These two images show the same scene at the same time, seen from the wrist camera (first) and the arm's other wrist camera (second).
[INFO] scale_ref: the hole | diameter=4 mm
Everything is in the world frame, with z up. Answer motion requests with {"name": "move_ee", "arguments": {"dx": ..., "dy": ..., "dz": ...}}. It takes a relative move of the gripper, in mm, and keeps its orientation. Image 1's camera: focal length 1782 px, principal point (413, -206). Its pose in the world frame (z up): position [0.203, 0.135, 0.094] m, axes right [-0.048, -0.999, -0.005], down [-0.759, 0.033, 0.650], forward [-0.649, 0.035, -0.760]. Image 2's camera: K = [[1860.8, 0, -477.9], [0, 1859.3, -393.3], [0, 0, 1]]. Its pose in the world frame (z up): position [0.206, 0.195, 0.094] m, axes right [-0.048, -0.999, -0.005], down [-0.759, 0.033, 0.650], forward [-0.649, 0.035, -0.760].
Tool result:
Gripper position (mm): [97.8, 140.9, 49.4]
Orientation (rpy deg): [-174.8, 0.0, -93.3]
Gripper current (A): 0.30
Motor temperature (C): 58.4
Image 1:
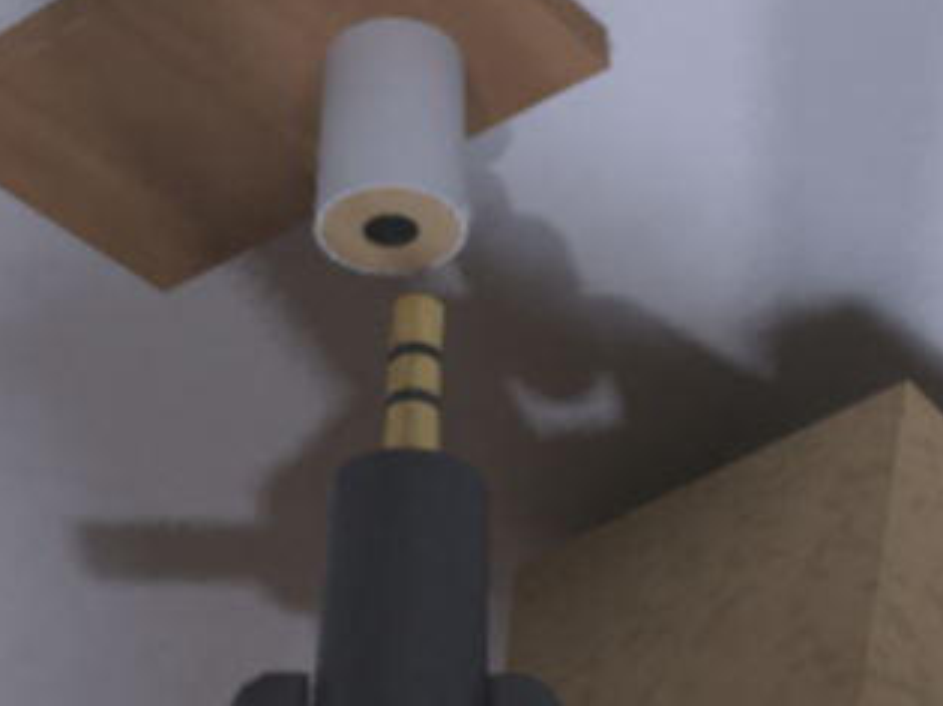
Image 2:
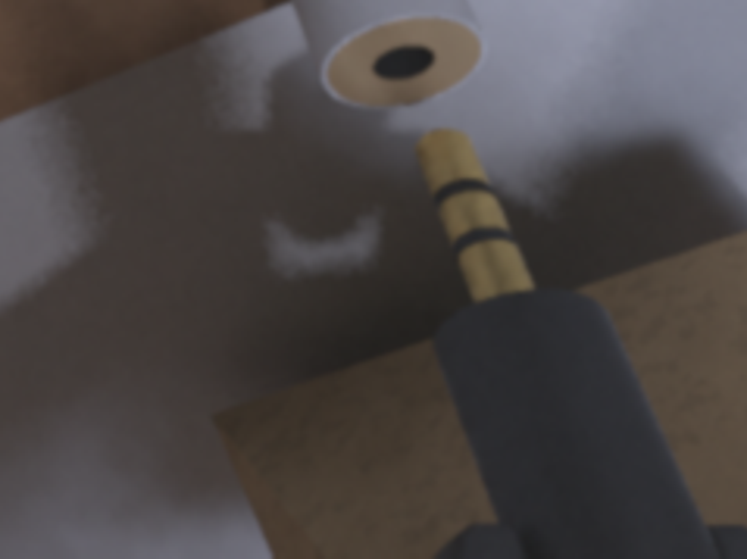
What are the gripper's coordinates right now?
[97.8, 140.9, 49.4]
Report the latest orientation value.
[-174.8, 0.0, -93.3]
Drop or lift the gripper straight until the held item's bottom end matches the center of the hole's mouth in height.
{"name": "move_ee", "arguments": {"dx": 0.0, "dy": 0.0, "dz": -3.9}}
